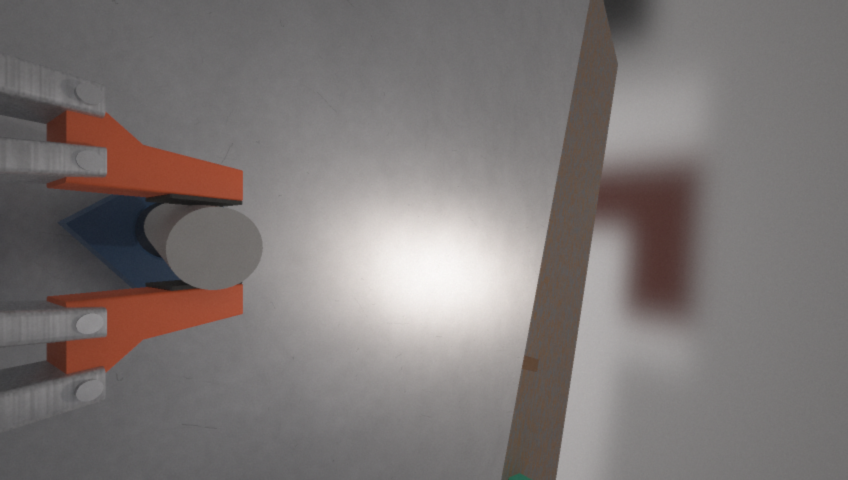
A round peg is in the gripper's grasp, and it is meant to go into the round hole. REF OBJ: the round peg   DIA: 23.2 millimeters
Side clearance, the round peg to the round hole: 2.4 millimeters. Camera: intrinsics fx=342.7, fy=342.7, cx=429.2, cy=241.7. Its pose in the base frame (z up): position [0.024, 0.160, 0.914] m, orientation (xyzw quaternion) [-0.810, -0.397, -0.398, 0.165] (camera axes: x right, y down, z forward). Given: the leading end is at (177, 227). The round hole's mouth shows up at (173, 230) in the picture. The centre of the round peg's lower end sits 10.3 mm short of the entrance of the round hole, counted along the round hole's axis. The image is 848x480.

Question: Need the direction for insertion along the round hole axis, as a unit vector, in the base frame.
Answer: [0.00, 0.00, -1.00]
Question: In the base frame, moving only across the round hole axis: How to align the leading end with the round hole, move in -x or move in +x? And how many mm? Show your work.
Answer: Move right ≈ 1.2 mm, along [0.58, 0.81, 0.00]
Move down in the image ≈ 1.4 mm, along [0.81, -0.58, 0.00]
x: 1.2 × 0.58 + 1.4 × 0.81 = 1.8 mm
Final answer: 1.8 mm +x
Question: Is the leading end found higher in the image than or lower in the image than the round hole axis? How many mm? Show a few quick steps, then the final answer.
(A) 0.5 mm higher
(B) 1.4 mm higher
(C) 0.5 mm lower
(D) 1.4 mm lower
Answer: Leading end at (177, 227), round hole at (173, 230)
Gap along the axis ≈ 10.3 mm
Pushed straight in, it lands at (170, 227)
Its miss has a component of 3.0 px up in the image
Scale that way ≈ 2.09 px/mm
Offset = 3.0 / 2.09 = 1.4 mm
Final answer: B
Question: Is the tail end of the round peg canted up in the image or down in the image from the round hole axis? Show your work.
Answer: Leading end at (177, 227)
50 mm back along its center line: (196, 237)
If it were straight, that would be at (219, 230)
The difference has a component of 6.2 px down in the image
At about 2.79 px/mm, that's 6.2 / 2.79 = 2.2 mm
Its tail end leans asin(2.2 / 50) = 3° that way, so its leading end points up in the image
Final answer: down
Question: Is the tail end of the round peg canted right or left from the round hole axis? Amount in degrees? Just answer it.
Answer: 8° left
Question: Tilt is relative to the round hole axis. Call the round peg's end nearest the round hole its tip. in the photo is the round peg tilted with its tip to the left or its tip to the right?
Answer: right
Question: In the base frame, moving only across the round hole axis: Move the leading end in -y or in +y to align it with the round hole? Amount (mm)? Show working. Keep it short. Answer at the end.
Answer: Move right ≈ 1.2 mm, along [0.58, 0.81, 0.00]
Move down in the image ≈ 1.4 mm, along [0.81, -0.58, 0.00]
y: 1.2 × 0.81 + 1.4 × -0.58 = 0.2 mm
Final answer: 0.2 mm +y
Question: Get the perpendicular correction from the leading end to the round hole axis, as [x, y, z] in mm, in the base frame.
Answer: [1.9, 0.1, 0.0]
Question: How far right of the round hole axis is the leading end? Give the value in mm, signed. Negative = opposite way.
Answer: -1.2
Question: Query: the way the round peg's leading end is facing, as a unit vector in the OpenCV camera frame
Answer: [-0.67, -0.10, 0.73]
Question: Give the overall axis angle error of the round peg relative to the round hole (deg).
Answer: 9
